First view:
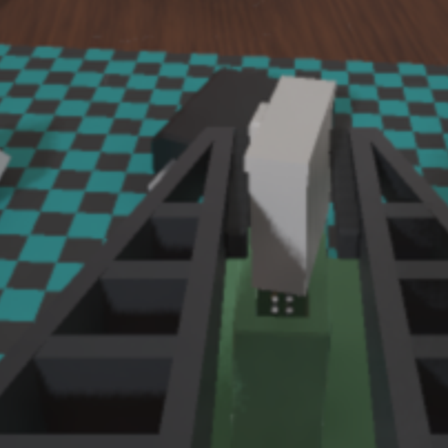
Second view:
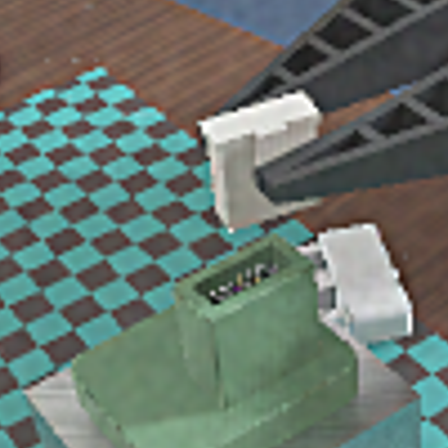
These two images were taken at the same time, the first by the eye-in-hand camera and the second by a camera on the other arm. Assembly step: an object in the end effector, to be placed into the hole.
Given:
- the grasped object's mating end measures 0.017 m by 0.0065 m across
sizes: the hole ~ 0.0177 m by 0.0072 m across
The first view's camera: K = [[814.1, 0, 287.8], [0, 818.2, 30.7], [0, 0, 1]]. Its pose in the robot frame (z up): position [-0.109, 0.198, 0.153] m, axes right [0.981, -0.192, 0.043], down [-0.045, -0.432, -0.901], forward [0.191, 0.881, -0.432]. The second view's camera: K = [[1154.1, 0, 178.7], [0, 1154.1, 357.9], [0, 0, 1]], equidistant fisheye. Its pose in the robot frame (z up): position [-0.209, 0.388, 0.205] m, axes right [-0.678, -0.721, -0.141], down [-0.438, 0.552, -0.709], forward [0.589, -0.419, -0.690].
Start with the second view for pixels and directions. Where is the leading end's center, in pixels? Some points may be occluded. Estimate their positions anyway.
(268, 207)

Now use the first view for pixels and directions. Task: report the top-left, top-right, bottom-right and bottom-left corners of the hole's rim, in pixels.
(259, 228), (306, 230), (309, 318), (255, 316)

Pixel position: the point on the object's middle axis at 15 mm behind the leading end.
(293, 148)

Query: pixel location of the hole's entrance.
(282, 270)

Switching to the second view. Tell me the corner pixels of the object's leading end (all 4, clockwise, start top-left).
(216, 212), (304, 183), (319, 204), (230, 233)

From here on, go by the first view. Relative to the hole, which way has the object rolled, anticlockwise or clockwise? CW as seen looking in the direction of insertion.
Clockwise

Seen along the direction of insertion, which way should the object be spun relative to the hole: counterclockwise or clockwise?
It should be spun counterclockwise.

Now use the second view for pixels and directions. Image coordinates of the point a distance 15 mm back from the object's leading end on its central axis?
(261, 138)

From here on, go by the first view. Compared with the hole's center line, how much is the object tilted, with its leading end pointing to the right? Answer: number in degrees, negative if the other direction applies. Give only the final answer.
2.5

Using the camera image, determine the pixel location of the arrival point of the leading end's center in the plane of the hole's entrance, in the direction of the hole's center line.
(289, 308)

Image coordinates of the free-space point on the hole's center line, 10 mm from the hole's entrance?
(285, 213)

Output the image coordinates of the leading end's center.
(293, 246)

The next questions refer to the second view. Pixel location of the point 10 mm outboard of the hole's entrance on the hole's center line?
(237, 230)

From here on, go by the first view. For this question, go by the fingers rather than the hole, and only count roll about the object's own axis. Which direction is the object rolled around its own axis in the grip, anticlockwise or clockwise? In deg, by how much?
Clockwise, 12.3 degrees

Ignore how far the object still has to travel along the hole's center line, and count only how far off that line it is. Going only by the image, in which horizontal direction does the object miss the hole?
Rightward

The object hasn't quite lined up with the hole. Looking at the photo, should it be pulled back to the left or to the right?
It should be pulled back to the left.

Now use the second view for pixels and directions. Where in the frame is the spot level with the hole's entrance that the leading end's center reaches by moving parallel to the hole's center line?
(273, 254)

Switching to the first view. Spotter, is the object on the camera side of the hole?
Yes

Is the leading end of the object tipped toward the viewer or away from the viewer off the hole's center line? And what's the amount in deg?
Away, 0.1 degrees

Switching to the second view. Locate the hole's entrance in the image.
(243, 274)

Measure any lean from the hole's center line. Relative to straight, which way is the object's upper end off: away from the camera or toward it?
Its upper end is off toward the camera.
